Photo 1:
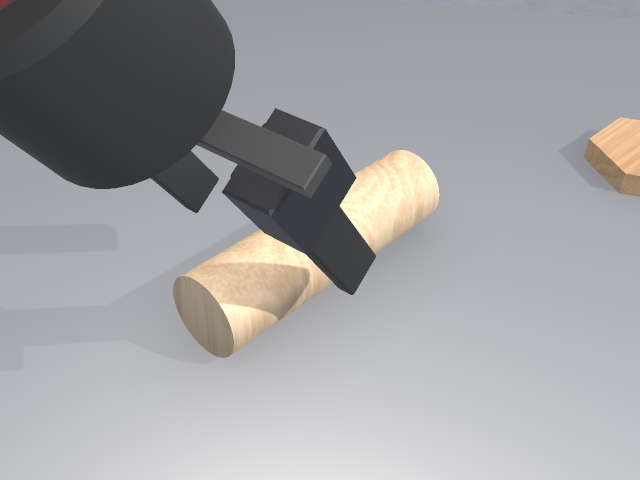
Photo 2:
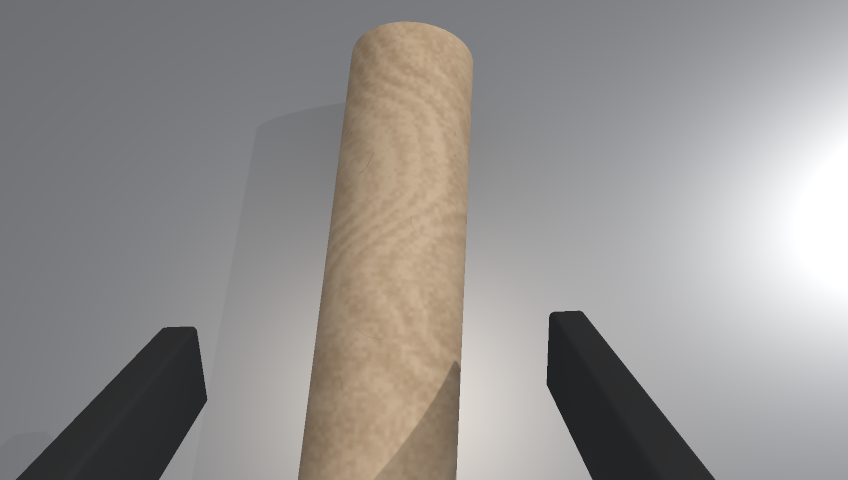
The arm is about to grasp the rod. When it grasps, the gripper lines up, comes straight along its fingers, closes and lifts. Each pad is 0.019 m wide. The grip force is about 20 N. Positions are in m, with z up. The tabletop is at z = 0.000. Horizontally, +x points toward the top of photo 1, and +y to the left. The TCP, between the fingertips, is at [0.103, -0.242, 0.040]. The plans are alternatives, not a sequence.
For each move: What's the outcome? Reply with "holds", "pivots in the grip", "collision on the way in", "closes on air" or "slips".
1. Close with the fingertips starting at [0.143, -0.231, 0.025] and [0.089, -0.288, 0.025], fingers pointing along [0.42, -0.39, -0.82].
holds
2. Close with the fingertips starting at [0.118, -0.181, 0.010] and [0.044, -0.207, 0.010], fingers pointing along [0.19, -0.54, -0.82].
slips
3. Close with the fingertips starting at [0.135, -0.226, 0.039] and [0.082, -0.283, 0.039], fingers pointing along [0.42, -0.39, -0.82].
slips
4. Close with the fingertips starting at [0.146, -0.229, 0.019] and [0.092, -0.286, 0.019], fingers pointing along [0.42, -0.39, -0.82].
holds
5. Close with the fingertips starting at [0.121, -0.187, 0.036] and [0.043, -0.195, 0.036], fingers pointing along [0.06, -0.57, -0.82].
closes on air
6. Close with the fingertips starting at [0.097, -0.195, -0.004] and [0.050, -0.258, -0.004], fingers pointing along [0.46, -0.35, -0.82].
collision on the way in
